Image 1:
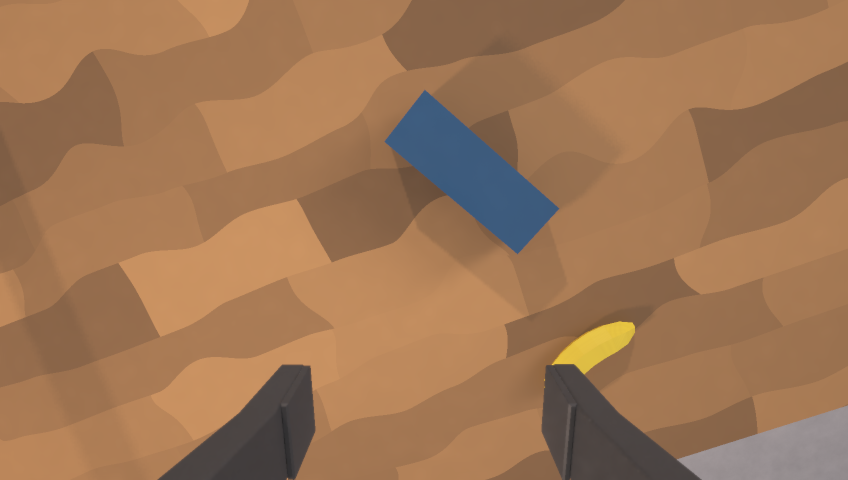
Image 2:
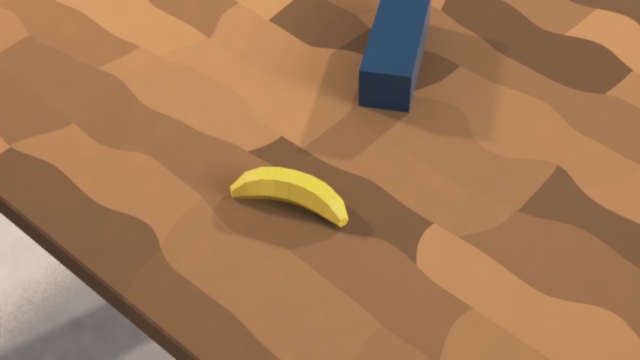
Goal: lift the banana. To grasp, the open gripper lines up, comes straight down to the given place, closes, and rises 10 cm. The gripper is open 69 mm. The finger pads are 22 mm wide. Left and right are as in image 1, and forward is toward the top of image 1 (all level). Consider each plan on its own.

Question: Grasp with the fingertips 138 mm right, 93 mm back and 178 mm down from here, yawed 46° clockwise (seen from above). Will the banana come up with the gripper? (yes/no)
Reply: no

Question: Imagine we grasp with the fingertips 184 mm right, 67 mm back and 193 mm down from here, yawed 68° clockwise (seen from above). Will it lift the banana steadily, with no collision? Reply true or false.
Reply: false

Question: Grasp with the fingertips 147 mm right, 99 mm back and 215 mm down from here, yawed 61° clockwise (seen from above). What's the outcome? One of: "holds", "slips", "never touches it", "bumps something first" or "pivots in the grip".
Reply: bumps something first

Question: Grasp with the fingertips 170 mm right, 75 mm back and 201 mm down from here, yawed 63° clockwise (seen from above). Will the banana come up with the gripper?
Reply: Yes

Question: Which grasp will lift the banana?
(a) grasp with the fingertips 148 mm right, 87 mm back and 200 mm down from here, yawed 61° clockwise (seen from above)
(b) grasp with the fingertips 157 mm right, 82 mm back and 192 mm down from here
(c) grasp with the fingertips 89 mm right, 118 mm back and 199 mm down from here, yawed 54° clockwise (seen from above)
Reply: (a)
